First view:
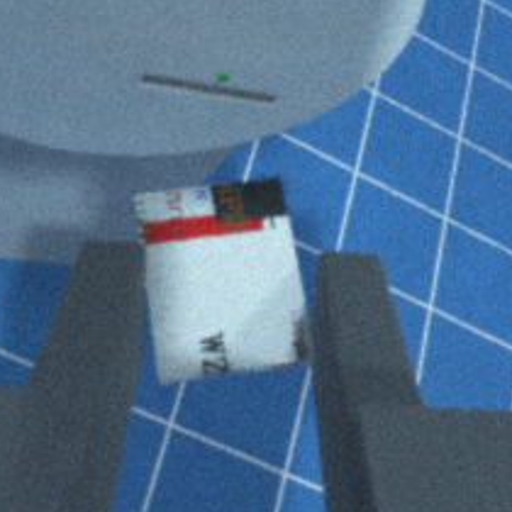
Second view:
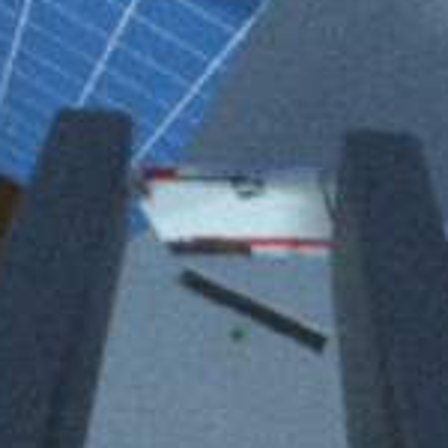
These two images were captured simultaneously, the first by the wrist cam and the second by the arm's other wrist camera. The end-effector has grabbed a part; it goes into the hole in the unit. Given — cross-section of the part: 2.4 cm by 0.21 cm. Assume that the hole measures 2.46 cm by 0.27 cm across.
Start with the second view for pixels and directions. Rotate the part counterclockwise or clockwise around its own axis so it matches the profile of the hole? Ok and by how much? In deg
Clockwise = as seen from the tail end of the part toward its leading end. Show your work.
Across its leading end, its midline runs from (174, 247) to (341, 251)
Matched to the hole, that would run from (184, 215) to (333, 284)
So it's rolled about 24° counterclockwise
Answer: clockwise, 24°
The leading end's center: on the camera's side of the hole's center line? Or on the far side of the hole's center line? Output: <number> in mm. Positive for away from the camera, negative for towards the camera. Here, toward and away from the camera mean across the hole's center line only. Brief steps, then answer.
The second view: leading end at (257, 249), hole at (251, 308)
The first view: leading end at (207, 188), hole at (211, 91)
Let g be the gap along the axis, d the offset away from the second view's camera, and s the offset to the right in the second view
s ≈ 3.2 mm
In the second view it looks 7.6 mm out along the axis: 0.28 g + 0.96 d - 0.03 s = 7.6
In the first view it looks 15.7 mm out along the axis: 0.85 g + 0.51 d + 0.14 s = 15.7
Solving: g = 15.9 mm, d = 3.4 mm
Answer: 3.4
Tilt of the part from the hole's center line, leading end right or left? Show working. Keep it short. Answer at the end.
Leading end at (257, 249)
30 mm back along its center line: (223, 179)
If it were straight, that would be at (237, 172)
The difference has a component of 15.8 px left
At about 8.23 px/mm, that's 15.8 / 8.23 = 1.9 mm
Its tail end leans asin(1.9 / 30) = 4° that way, so its leading end points right
Answer: right
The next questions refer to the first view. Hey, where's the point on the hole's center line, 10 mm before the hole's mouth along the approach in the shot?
(216, 143)
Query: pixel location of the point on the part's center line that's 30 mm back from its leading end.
(235, 359)
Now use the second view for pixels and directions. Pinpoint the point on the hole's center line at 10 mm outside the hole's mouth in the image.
(245, 289)
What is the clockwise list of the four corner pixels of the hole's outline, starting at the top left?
(184, 266), (328, 336), (320, 351), (176, 281)
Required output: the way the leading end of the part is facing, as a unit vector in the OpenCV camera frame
[0.14, 0.39, 0.91]
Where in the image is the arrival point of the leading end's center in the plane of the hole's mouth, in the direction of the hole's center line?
(265, 282)
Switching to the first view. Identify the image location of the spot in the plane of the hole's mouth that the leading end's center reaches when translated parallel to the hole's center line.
(200, 105)
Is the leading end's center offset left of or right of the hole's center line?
left
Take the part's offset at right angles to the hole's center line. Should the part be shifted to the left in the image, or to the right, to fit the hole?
It should be shifted to the right.
